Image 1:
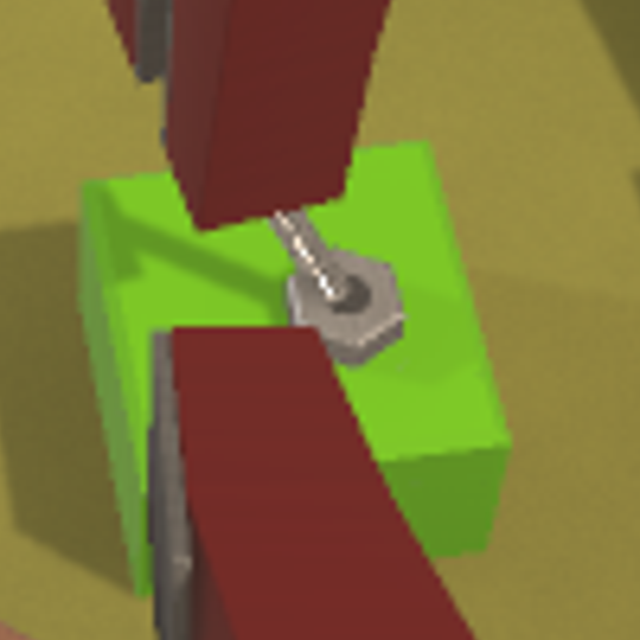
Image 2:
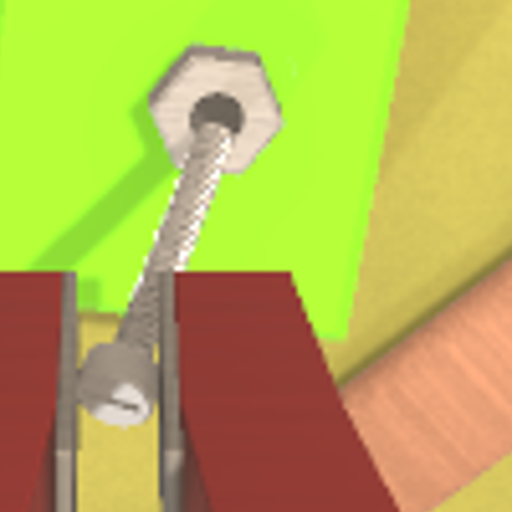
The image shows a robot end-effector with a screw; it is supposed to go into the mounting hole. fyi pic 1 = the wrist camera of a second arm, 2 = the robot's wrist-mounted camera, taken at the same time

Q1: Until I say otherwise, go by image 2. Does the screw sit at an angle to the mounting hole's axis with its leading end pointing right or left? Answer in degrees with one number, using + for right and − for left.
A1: 19.4

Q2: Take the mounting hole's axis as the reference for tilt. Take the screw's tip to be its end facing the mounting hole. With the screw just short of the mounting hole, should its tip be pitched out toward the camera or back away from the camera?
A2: Back away from the camera

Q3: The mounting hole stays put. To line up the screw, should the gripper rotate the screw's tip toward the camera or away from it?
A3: Rotate the tip 22.6° away from the camera.

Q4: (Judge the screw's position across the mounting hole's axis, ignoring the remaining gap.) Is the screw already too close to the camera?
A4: No

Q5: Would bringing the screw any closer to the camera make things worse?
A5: No
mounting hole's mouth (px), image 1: (346, 294)
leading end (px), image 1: (333, 291)
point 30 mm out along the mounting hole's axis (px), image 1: (379, 63)
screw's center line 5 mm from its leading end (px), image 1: (308, 251)
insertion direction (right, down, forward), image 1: [0.00, 0.54, 0.84]
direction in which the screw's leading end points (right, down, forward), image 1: [0.46, 0.61, 0.64]
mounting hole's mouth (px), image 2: (217, 119)
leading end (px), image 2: (216, 136)
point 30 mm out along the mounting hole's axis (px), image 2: (233, 283)
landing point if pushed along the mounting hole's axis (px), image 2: (215, 133)
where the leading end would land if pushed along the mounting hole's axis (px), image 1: (332, 296)
